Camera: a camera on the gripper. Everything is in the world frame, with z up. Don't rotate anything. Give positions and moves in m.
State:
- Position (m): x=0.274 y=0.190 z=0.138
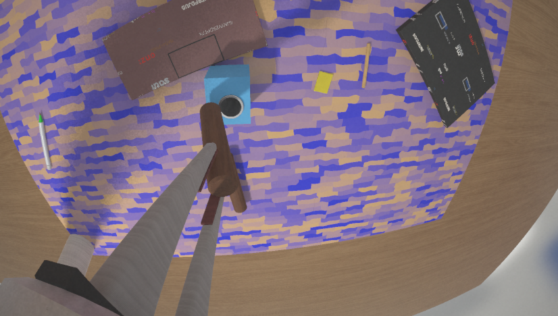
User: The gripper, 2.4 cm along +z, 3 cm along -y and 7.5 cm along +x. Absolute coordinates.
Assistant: x=0.349 y=0.160 z=0.162
